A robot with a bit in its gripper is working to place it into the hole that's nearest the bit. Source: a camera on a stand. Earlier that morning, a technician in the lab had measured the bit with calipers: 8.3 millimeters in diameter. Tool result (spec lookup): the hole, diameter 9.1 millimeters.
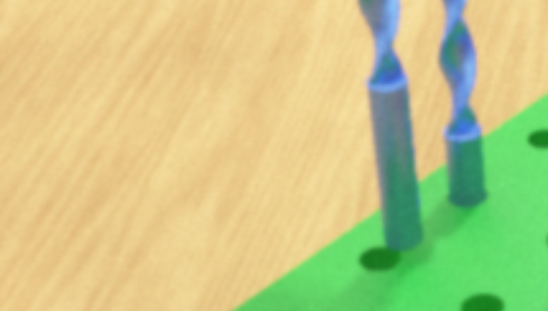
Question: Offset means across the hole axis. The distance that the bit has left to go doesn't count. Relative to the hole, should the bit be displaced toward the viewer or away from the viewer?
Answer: Toward the viewer
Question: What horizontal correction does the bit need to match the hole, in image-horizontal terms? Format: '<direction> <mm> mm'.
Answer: left 5.3 mm
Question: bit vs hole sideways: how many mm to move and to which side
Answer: 5.3 mm, left
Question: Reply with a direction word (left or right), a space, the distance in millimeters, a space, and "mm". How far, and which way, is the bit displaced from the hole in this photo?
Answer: right 5.3 mm
